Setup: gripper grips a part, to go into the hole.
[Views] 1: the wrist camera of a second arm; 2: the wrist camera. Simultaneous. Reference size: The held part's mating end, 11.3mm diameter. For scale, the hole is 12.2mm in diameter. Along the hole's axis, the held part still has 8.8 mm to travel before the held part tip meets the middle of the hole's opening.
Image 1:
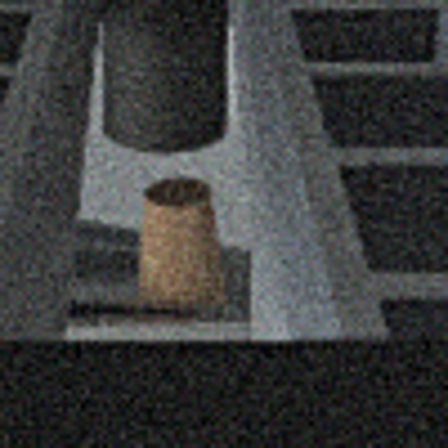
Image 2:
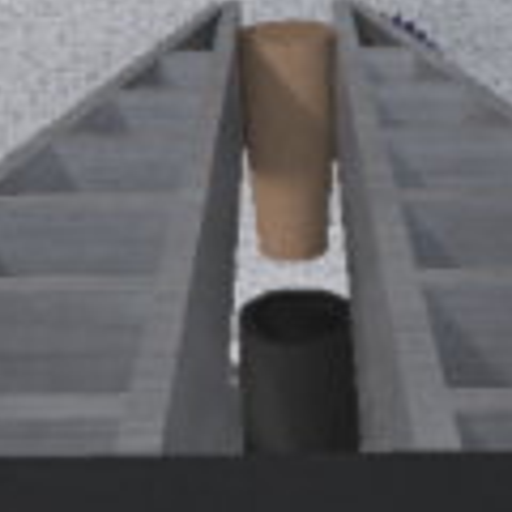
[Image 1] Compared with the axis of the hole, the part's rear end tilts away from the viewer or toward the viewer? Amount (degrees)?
0°
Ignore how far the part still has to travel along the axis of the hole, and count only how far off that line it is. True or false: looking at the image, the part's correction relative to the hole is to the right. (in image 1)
False
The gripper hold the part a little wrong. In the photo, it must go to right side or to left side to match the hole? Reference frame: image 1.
Left side
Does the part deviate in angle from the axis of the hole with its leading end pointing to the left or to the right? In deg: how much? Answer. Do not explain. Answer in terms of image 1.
Left, 2°
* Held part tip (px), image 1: [177, 192]
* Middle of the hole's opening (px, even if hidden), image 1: [165, 128]
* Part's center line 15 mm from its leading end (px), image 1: [182, 295]
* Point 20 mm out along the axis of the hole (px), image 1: [166, 268]
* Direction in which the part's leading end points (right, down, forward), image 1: [-0.05, -0.96, -0.27]
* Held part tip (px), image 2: [293, 248]
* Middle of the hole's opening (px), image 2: [297, 315]
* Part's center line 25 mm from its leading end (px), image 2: [287, 61]
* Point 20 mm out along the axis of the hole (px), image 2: [292, 172]
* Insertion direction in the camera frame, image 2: [0.04, 0.95, 0.31]
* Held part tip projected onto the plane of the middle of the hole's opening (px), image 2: [295, 309]
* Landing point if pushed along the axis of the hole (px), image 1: [177, 129]
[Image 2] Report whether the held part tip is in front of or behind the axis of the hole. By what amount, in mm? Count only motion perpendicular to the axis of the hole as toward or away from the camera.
Behind, 1.6 mm
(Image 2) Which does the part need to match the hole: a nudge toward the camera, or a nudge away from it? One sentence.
It needs a nudge toward the camera.
